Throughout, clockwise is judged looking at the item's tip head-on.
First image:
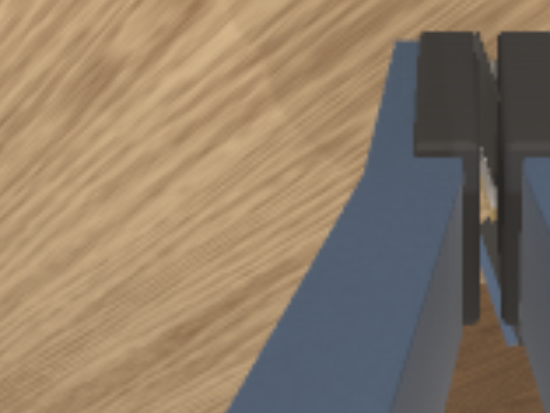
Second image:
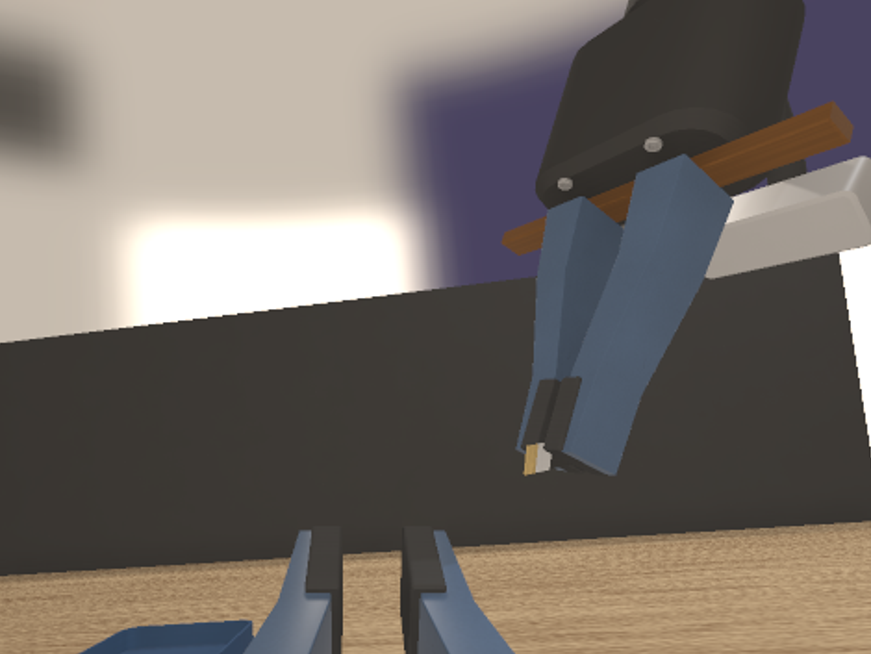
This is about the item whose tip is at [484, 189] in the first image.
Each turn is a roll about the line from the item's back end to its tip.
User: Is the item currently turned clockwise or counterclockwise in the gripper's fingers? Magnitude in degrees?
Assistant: 15 degrees clockwise

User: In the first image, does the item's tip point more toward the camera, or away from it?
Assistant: away
